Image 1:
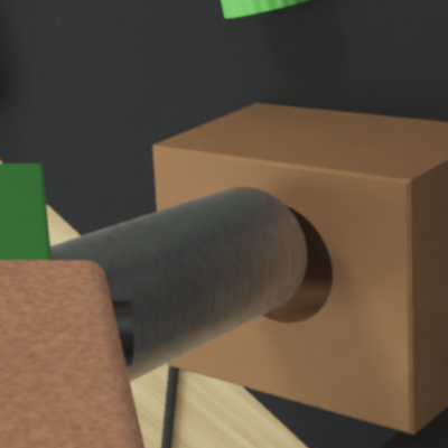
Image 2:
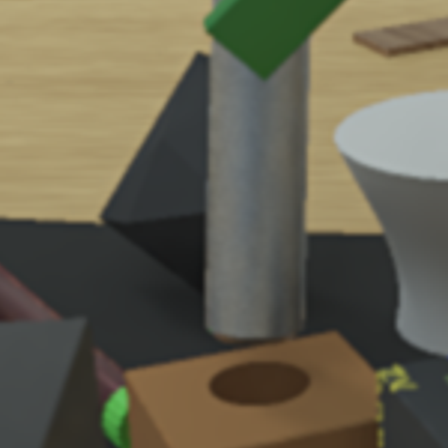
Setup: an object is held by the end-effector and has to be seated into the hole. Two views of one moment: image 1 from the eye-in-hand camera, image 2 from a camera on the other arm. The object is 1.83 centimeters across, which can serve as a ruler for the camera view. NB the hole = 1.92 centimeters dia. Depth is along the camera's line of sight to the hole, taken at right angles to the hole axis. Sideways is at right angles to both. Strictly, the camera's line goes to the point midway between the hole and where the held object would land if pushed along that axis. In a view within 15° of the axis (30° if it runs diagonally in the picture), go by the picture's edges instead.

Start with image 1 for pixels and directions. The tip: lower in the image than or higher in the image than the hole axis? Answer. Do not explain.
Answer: higher
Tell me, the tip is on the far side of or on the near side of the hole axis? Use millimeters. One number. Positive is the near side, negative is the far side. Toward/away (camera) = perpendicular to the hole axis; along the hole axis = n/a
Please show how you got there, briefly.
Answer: Image 1: tip at [253, 247], hole at [275, 262]
Image 2: tip at [254, 335], hole at [259, 383]
Let g be the gap along the axis, d the offset away from image 1's camera, and s the offset downward in image 1
s ≈ -3.5 mm
In image 1 it looks 1.6 mm out along the axis: 0.62 g + 0.78 d + 0.01 s = 1.6
In image 2 it looks 9.0 mm out along the axis: 0.9 g - 0.34 d - 0.28 s = 9.0
Solving: g = 7.5 mm, d = -3.8 mm
=> 3.8
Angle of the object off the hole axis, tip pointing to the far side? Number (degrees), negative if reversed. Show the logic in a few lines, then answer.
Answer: Tip at [253, 247]
30 mm back along its center line: [146, 291]
If it were straight, that would be at [122, 316]
The difference has a component of 30.6 px to the near side
At about 5.58 px/mm, that's 30.6 / 5.58 = 5.5 mm
Its back end leans asin(5.5 / 30) = 11° that way, so its tip points to the far side
=> 11
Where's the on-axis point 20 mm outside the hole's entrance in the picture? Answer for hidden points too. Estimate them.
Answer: [196, 306]
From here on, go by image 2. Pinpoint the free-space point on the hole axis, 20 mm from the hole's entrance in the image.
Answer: [252, 285]
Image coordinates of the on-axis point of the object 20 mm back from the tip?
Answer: [256, 231]
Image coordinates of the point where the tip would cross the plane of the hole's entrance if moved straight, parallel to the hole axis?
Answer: [257, 371]
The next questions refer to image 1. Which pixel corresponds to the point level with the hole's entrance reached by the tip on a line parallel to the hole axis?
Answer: [281, 232]
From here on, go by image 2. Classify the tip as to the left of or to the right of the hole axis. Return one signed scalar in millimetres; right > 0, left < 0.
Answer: -0.3
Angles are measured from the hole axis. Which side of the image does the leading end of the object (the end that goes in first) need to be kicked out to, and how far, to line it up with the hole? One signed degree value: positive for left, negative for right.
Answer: -5°
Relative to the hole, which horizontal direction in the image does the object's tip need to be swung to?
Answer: Right
